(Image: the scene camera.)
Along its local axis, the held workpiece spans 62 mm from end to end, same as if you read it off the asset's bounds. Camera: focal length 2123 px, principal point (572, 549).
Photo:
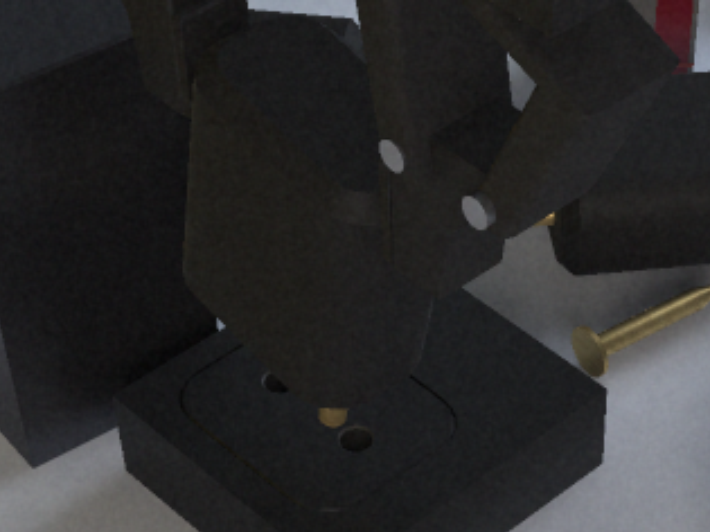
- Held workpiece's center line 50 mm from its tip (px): (321, 162)
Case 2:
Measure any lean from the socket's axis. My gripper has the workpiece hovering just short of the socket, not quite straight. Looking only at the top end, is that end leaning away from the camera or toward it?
Toward the camera.
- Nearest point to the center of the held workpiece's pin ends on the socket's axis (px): (313, 357)
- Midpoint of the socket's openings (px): (317, 409)
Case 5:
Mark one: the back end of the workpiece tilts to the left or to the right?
right
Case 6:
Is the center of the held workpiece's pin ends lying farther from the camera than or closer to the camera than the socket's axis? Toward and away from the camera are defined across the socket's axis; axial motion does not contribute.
Closer
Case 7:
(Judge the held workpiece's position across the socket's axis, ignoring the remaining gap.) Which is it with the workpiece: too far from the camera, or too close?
Too close to the camera, 5 mm.
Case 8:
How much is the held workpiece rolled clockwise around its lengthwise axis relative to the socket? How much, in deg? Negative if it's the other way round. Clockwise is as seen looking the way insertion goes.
1
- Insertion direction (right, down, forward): [-0.03, 0.66, 0.75]
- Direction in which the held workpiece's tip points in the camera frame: [-0.19, 0.54, 0.82]
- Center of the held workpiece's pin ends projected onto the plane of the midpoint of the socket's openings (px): (298, 431)
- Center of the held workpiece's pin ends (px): (293, 379)
